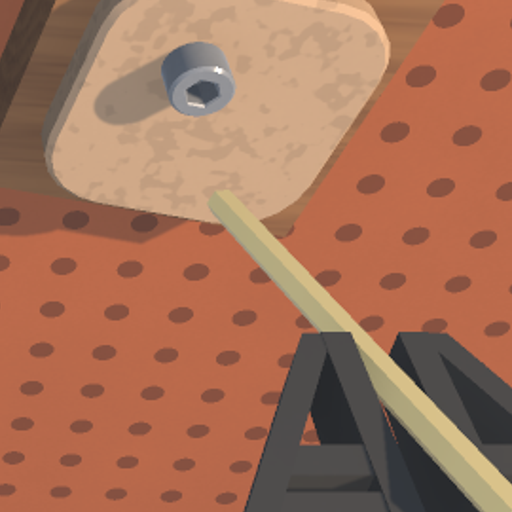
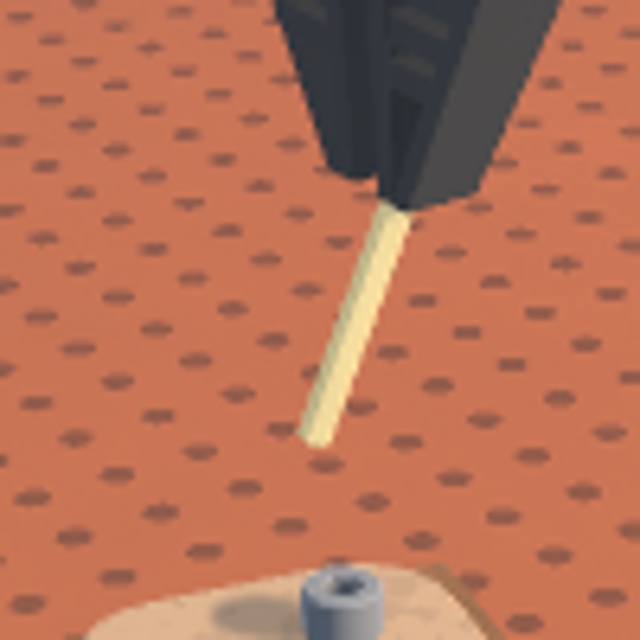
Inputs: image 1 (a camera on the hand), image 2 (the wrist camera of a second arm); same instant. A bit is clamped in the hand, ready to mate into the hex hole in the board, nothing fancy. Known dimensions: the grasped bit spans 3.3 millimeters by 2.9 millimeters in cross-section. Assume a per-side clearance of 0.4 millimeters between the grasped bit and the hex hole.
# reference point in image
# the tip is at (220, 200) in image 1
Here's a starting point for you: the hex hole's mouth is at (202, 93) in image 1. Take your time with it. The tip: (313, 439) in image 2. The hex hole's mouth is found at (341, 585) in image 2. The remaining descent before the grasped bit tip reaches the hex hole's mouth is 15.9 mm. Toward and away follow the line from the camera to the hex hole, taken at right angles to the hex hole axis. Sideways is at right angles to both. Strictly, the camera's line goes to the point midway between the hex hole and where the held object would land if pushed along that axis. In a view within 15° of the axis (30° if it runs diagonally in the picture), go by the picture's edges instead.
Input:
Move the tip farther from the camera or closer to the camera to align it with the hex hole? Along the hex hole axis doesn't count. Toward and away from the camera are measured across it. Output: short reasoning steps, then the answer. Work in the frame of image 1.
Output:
Image 1: tip at (220, 200), hex hole at (202, 93)
Image 2: tip at (313, 439), hex hole at (341, 585)
Let g be the gap along the axis, d the offset away from image 1's camera, and s the offset to the right in image 1
s ≈ -1.9 mm
In image 1 it looks 11.8 mm out along the axis: 0.69 g + 0.72 d + 0.01 s = 11.8
In image 2 it looks 13.9 mm out along the axis: 0.87 g - 0.41 d - 0.28 s = 13.9
Solving: g = 15.9 mm, d = 1.2 mm
=> Closer

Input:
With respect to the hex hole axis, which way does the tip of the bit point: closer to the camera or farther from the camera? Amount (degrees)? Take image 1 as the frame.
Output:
13° farther

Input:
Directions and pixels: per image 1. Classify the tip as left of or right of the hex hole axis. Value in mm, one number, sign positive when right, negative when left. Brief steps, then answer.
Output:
Tip at (220, 200), hex hole at (202, 93)
Gap along the axis ≈ 15.9 mm
Pushed straight in, it lands at (189, 105)
Its miss has a component of 16.2 px left
Scale that way ≈ 8.54 px/mm
Offset = 16.2 / 8.54 = 1.9 mm
=> -1.9

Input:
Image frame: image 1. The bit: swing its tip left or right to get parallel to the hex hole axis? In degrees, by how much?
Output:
16° right
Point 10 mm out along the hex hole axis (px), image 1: (222, 152)
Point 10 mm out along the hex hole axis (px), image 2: (338, 494)
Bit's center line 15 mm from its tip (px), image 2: (362, 301)
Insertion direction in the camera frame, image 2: [-0.02, 0.84, 0.54]
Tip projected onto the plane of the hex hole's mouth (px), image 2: (319, 585)

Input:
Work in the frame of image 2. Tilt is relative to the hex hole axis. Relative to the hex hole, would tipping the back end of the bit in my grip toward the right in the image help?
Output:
No

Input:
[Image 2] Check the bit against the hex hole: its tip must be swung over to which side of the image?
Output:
Right
